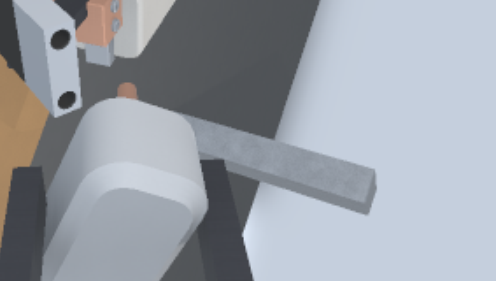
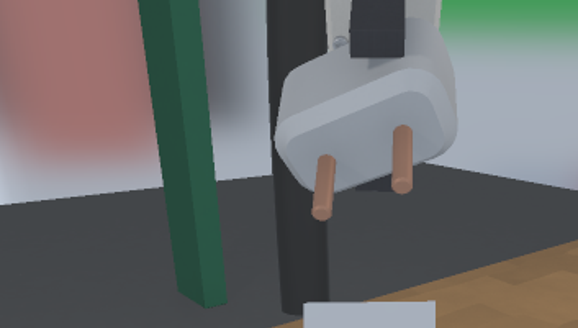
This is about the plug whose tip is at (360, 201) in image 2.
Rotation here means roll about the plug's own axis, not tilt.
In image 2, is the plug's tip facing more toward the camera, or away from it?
toward

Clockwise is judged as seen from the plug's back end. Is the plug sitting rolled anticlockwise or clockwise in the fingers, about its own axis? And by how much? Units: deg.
24° clockwise
